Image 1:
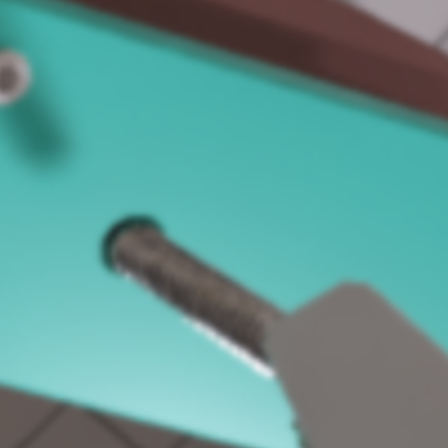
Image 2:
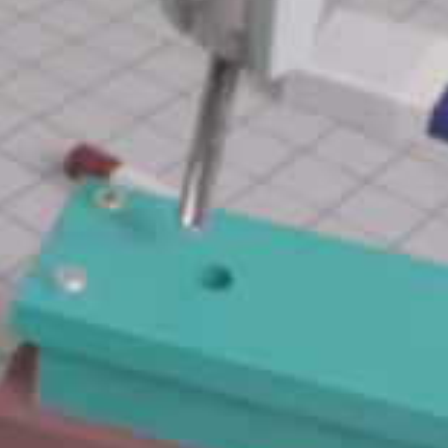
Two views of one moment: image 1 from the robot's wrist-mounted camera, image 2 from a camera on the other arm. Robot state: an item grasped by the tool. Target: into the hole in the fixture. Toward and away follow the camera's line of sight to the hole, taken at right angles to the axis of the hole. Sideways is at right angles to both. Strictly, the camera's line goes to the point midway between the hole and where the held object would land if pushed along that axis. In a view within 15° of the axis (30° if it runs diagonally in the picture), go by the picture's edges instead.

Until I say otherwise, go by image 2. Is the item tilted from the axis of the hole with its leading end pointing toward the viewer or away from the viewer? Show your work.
Leading end at (190, 222)
20 mm back along its center line: (222, 77)
If it were straight, that would be at (211, 81)
The difference has a component of 6.6 px away from the viewer
At about 4.44 px/mm, that's 6.6 / 4.44 = 1.5 mm
Its tail end leans asin(1.5 / 20) = 4° that way, so its leading end points toward the viewer
Answer: Toward
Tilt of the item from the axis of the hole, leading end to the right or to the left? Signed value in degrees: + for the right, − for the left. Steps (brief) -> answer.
Leading end at (190, 222)
20 mm back along its center line: (222, 77)
If it were straight, that would be at (211, 81)
The difference has a component of 9.6 px to the right
At about 8.81 px/mm, that's 9.6 / 8.81 = 1.1 mm
Its tail end leans asin(1.1 / 20) = 3° that way, so its leading end points to the left
Answer: -3
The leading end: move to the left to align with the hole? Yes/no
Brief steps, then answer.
Leading end at (190, 222), hole at (212, 277)
Gap along the axis ≈ 6.2 mm
Pushed straight in, it lands at (184, 262)
Its miss has a component of 30.4 px to the left
Scale that way ≈ 8.19 px/mm
Offset = 30.4 / 8.19 = 3.7 mm
Answer: No
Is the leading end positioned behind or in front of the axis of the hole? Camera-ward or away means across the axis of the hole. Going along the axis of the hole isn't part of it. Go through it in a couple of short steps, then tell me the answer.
Image 2: leading end at (190, 222), hole at (212, 277)
Image 1: leading end at (135, 249), hole at (132, 245)
Let g be the gap along the axis, d the offset away from image 2's camera, and s the offset to the right in image 2
s ≈ -3.7 mm
In image 2 it looks 6.1 mm out along the axis: 0.79 g + 0.61 d + 0.01 s = 6.1
In image 1 it looks 0.3 mm out along the axis: 0.6 g - 0.4 d + 0.69 s = 0.3
Solving: g = 6.2 mm, d = 2.1 mm
Answer: Behind
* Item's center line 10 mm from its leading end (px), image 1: (218, 304)
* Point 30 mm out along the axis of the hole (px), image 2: (248, 66)
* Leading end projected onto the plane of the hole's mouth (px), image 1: (96, 214)
